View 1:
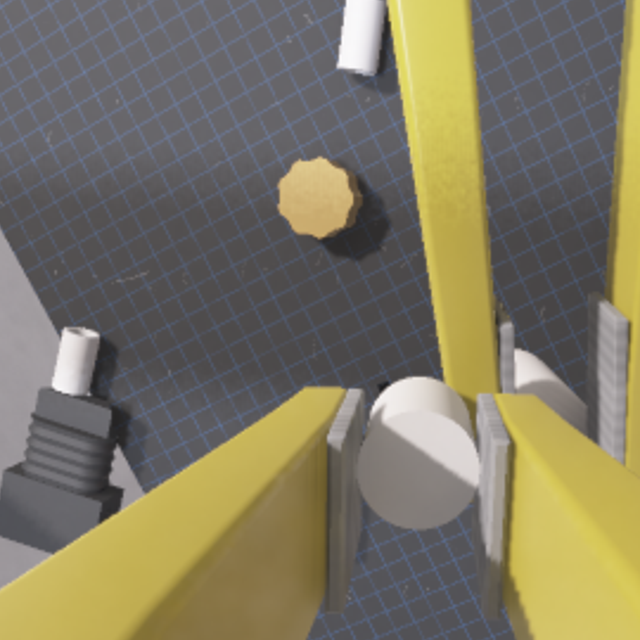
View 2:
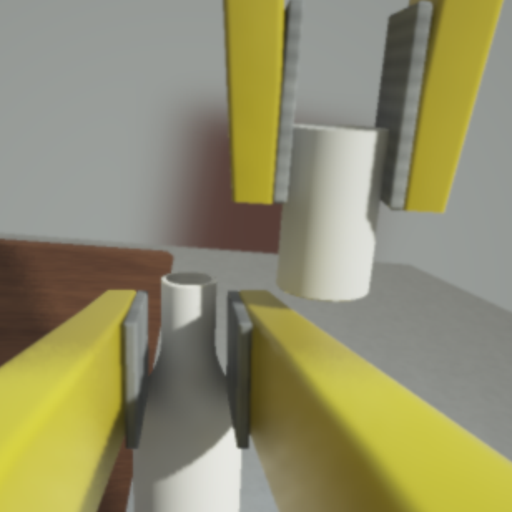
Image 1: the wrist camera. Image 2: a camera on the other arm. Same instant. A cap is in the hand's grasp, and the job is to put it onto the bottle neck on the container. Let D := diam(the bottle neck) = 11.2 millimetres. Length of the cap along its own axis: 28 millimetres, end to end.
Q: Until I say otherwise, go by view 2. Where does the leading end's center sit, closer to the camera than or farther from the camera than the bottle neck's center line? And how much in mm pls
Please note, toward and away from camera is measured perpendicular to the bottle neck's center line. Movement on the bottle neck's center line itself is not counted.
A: closer, 9 mm

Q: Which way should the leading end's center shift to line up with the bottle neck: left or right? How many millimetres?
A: left, 25 mm

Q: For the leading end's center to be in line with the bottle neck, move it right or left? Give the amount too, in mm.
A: left, 25 mm

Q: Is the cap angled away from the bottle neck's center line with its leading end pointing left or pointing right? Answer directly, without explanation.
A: left
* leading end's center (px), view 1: (419, 426)
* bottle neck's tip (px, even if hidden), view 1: (566, 484)
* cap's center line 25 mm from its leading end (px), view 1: (418, 464)
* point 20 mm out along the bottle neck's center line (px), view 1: (589, 521)
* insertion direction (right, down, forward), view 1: [-0.03, -0.21, 0.98]
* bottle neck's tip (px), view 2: (188, 278)
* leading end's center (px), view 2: (321, 287)
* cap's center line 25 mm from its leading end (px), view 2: (336, 147)
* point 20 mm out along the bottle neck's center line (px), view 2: (190, 177)
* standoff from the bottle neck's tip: 2 mm
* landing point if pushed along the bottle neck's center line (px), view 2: (320, 298)
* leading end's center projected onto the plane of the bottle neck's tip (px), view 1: (419, 423)
